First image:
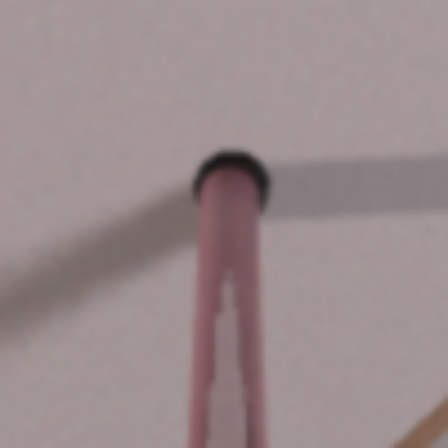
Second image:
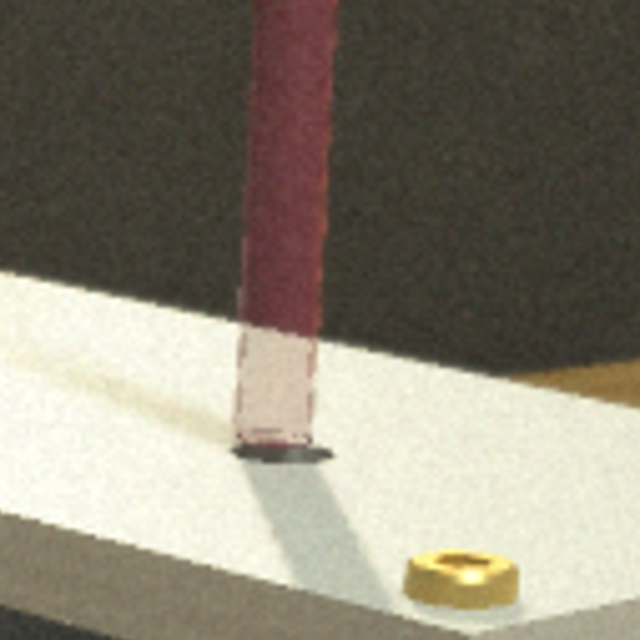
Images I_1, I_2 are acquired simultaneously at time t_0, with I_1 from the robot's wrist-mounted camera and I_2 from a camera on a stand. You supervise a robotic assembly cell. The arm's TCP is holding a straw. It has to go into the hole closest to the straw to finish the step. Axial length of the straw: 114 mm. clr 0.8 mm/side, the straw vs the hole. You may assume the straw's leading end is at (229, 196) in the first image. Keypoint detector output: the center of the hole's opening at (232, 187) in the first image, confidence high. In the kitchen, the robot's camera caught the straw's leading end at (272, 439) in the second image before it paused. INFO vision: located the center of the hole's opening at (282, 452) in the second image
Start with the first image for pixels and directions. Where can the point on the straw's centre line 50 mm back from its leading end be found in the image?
(227, 397)

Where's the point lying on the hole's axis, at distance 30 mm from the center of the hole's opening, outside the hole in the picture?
(231, 292)

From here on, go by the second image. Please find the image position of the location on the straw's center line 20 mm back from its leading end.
(291, 75)

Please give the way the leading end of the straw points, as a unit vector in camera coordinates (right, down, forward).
[-0.03, 0.95, 0.31]

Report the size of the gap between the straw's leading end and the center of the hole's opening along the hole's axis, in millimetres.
1 mm

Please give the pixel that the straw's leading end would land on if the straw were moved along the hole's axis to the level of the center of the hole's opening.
(272, 451)

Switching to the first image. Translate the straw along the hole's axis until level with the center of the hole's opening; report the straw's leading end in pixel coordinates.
(229, 194)

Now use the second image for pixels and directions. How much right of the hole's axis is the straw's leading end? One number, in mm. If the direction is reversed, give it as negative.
-1

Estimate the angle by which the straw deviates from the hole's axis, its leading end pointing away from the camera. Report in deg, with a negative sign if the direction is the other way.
0
